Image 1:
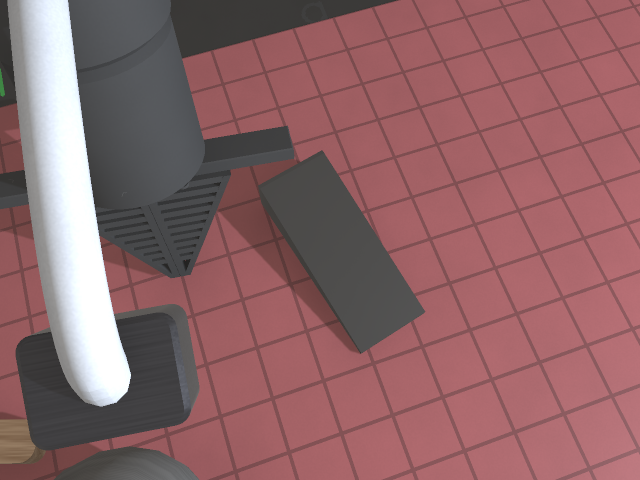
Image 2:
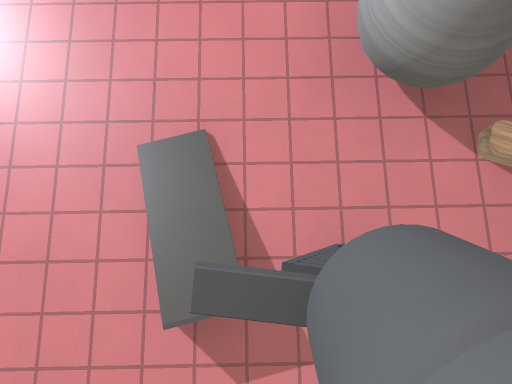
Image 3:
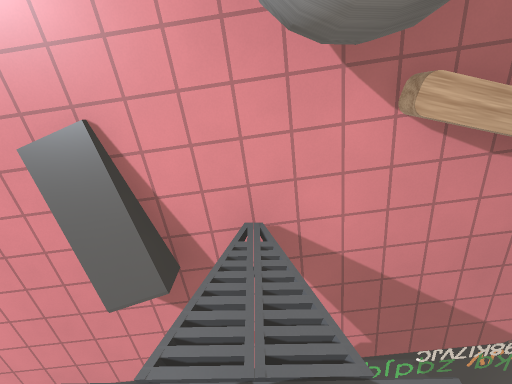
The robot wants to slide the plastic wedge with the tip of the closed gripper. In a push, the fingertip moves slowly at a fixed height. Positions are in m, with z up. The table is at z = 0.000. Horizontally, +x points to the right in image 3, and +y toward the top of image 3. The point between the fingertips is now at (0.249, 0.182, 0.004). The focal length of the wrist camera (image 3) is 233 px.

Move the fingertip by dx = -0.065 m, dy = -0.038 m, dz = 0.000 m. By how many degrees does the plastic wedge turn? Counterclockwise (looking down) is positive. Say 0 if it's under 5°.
-34

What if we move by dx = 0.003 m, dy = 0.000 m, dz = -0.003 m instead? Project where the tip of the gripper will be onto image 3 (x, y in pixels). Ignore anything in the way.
(258, 223)
